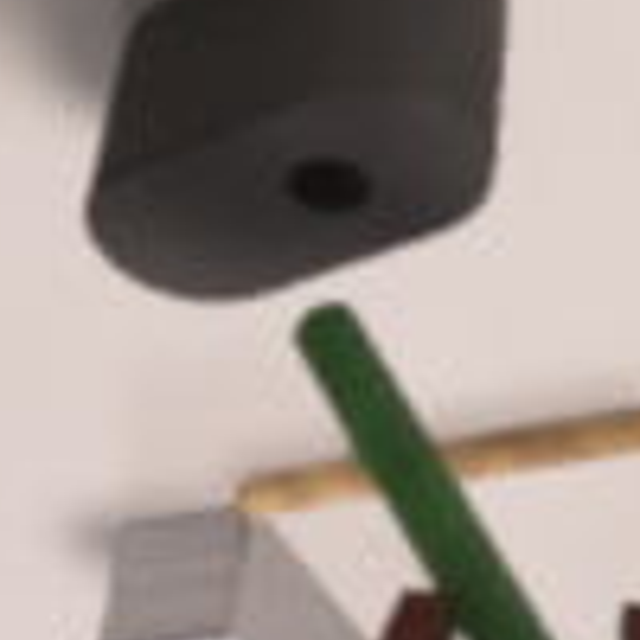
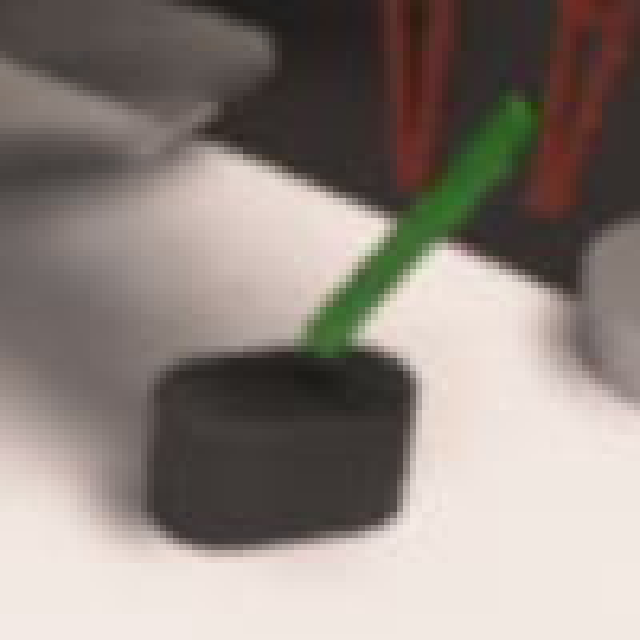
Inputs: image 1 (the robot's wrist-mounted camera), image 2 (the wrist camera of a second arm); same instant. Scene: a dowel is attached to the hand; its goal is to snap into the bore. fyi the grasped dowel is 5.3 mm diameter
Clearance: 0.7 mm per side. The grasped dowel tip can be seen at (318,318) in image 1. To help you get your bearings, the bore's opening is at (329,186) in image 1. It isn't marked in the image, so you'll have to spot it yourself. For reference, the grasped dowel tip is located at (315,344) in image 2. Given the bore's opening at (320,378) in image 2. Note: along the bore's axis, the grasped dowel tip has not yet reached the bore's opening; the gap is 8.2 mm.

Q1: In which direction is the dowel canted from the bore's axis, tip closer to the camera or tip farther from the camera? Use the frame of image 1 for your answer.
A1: Farther
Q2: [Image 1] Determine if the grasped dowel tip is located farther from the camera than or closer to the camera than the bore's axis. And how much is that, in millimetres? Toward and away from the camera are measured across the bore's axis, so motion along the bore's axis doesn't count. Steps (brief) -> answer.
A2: Image 1: tip at (318,318), bore at (329,186)
Image 2: tip at (315,344), bore at (320,378)
Let g be the gap along the axis, d the offset away from image 1's camera, and s the offset to the right in image 1
s ≈ 0.7 mm
In image 1 it looks 9.8 mm out along the axis: 0.77 g + 0.64 d = 9.8
In image 2 it looks 4.0 mm out along the axis: 0.85 g - 0.51 d - 0.15 s = 4.0
Solving: g = 8.1 mm, d = 5.5 mm
=> Farther, 5.5 mm
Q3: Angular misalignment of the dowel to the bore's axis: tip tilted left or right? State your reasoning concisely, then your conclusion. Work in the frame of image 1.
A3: Tip at (318,318)
20 mm back along its center line: (439,522)
If it were straight, that would be at (284,552)
The difference has a component of 149.0 px right
At about 14.57 px/mm, that's 149.0 / 14.57 = 10.2 mm
Its rear end leans asin(10.2 / 20) = 31° that way, so its tip points left
=> Left
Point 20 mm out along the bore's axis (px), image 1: (296,406)
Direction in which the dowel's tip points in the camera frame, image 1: [-0.47, -0.65, 0.60]
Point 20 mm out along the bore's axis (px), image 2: (334,238)
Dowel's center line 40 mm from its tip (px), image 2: (519,119)
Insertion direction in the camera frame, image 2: [0.01, 0.78, 0.63]
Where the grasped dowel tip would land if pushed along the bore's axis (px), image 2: (310,401)
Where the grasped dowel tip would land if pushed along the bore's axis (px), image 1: (331,233)
